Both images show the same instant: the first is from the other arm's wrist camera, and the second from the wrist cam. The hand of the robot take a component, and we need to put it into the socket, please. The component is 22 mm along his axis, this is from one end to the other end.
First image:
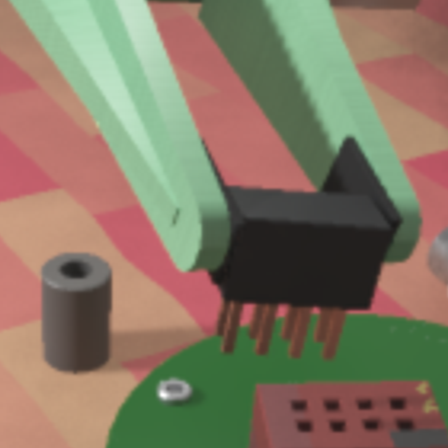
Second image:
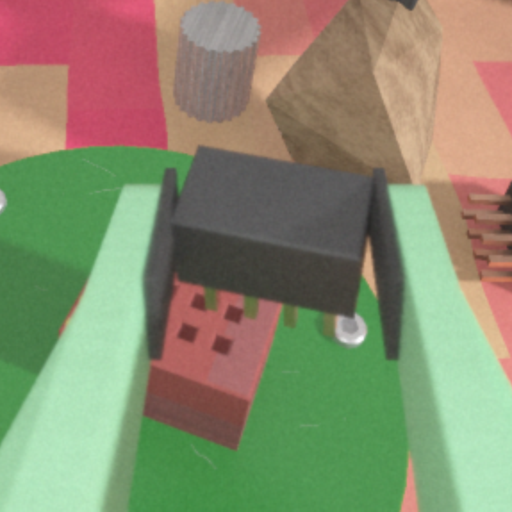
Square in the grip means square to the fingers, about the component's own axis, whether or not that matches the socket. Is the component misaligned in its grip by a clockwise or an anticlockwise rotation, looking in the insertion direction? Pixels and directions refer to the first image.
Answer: Clockwise

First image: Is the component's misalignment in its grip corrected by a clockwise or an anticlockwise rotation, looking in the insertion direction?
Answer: Anticlockwise

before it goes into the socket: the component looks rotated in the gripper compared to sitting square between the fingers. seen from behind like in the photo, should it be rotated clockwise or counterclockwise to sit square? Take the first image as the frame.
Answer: counterclockwise

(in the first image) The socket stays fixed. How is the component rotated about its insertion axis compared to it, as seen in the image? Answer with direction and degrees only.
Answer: counterclockwise 4 degrees

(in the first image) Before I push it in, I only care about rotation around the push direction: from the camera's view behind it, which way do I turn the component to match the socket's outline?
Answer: Clockwise

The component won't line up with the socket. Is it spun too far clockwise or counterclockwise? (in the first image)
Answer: It's spun 4° too far counterclockwise.

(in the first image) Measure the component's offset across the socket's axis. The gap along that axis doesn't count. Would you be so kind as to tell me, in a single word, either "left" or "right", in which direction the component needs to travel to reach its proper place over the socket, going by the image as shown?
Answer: right

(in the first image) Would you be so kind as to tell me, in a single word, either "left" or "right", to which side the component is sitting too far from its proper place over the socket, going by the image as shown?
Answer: left

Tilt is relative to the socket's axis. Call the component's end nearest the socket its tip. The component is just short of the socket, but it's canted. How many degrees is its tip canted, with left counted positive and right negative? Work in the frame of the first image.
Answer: +6°

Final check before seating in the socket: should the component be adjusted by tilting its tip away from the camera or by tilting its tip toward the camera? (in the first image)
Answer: It should be adjusted by tilting its tip 8° away from the camera.

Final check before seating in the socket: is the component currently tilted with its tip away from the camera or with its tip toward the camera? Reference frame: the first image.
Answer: It is tilted with its tip 8° toward the camera.

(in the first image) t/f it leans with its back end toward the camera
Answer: false
